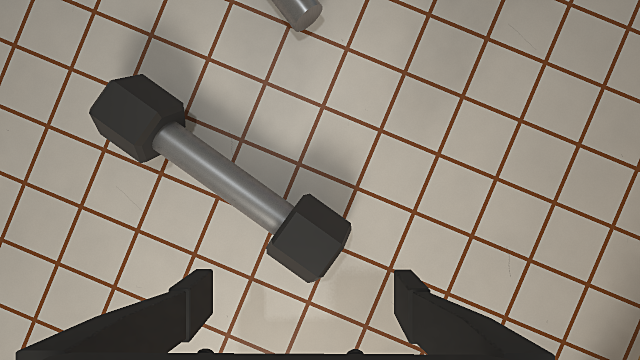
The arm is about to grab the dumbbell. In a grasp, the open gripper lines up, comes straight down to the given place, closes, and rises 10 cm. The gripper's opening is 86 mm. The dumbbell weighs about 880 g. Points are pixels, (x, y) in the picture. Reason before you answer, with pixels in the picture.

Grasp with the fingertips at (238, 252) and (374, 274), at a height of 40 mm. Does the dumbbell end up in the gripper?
Way in: clear.
The fingers overlap it by 4 mm from their tips.
They meet a corner or a slope.
That's too steep for friction to hold.
Answer: No.
